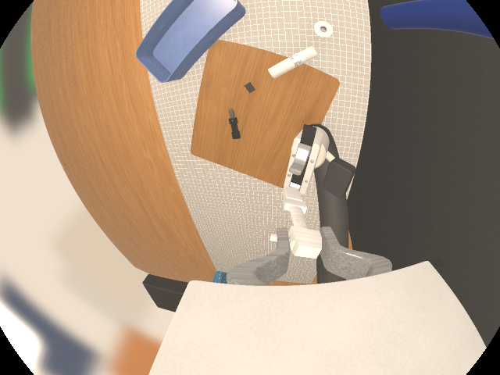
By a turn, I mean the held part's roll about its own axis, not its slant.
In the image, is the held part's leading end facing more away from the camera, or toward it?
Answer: Away
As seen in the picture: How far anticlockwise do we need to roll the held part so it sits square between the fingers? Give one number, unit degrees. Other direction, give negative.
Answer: 14
